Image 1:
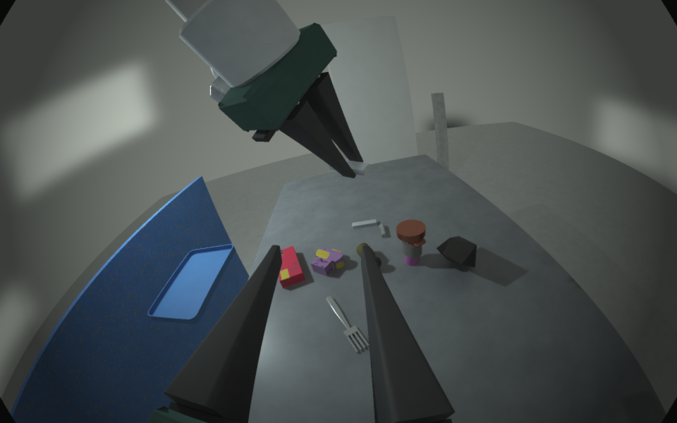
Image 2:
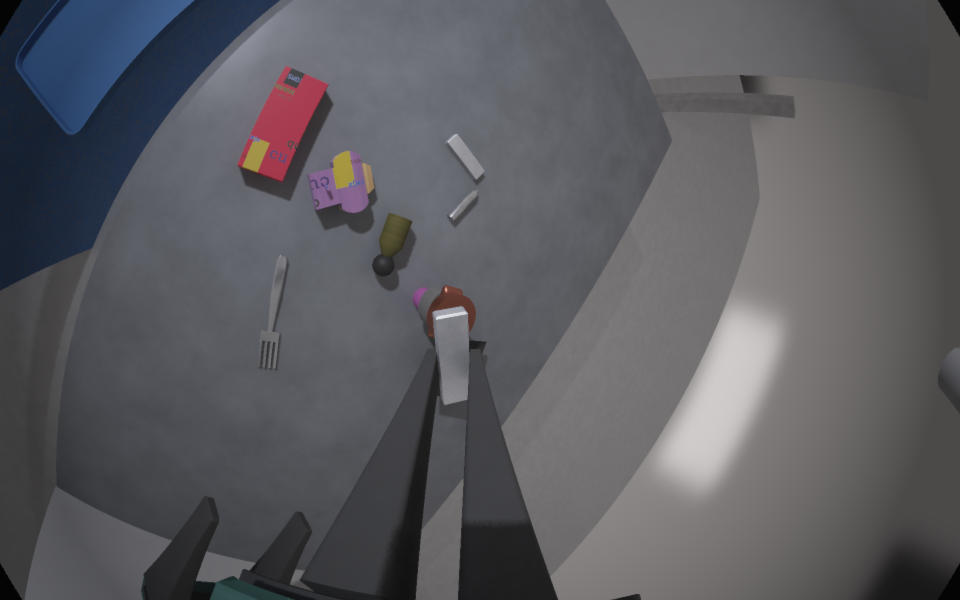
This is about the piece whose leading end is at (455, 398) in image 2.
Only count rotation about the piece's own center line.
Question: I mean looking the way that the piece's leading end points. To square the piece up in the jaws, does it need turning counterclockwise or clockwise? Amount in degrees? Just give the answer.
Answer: 20 deg clockwise
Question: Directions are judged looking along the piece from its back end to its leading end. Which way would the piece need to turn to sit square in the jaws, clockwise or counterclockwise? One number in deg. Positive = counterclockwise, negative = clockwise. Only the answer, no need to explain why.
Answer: -20
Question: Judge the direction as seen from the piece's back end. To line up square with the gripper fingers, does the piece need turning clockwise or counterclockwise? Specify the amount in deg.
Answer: 20 deg clockwise
